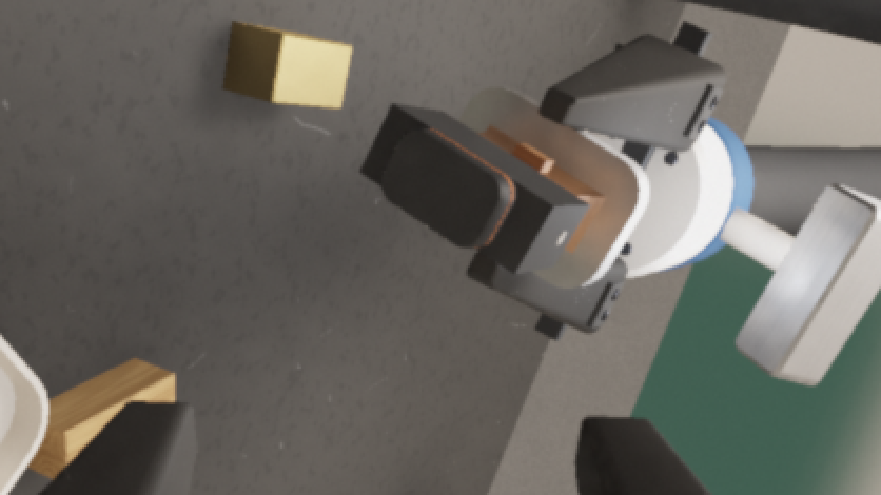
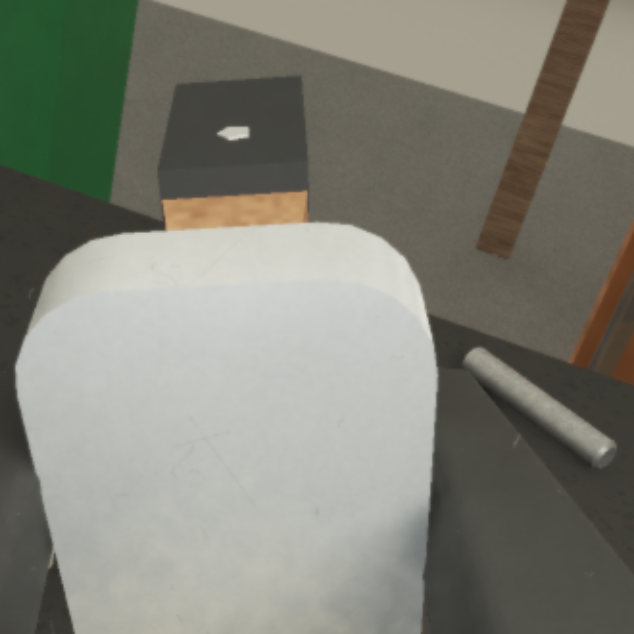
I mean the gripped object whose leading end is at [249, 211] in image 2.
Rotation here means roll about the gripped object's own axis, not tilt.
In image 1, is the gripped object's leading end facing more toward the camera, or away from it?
Toward

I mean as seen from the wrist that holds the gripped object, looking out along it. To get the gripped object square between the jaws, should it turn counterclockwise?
No
